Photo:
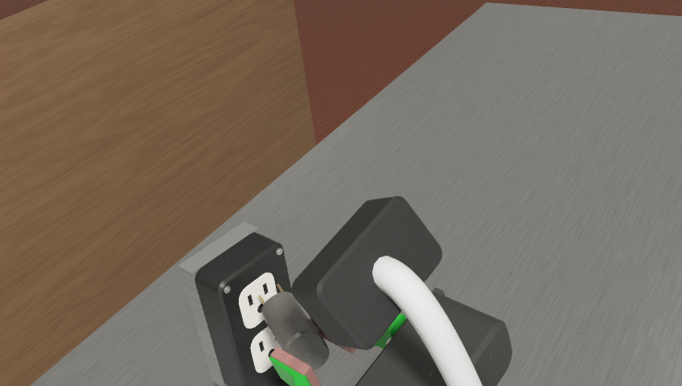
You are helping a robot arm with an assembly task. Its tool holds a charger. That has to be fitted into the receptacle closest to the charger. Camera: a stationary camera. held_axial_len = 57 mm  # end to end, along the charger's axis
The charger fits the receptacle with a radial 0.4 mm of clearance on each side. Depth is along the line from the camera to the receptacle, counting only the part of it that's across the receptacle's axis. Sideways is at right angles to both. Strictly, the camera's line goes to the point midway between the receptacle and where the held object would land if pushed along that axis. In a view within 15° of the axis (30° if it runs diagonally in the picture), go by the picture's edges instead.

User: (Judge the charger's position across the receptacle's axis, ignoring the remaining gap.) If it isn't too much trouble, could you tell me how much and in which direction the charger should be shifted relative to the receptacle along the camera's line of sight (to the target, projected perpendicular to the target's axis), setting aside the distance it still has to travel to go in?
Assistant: 2.6 mm toward the camera
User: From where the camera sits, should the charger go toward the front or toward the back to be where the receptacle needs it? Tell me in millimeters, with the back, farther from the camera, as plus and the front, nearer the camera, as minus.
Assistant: -2.6 mm
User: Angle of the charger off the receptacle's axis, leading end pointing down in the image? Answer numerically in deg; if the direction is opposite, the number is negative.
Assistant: -18
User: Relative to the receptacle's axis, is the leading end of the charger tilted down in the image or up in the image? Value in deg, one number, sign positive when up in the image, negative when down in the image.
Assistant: 18
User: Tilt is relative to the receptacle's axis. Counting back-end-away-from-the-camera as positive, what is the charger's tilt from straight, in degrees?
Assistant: -17 degrees
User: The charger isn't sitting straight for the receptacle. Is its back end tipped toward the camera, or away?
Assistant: Toward
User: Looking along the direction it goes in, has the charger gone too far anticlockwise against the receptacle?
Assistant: Yes
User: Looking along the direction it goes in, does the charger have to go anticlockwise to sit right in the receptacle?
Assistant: No
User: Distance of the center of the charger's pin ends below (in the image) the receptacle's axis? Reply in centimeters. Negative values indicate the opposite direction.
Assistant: -0.52
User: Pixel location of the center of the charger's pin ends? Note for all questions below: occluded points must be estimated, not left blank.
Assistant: [273, 298]
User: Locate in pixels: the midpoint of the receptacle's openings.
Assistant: [259, 300]
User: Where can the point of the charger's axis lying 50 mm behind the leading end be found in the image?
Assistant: [303, 345]
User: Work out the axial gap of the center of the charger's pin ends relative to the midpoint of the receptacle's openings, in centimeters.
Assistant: 0.70 cm
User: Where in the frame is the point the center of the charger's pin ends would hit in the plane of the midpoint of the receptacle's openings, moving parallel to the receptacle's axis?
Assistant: [265, 294]
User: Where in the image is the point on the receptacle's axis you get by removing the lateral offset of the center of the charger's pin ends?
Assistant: [267, 305]
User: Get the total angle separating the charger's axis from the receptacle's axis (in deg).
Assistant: 24°
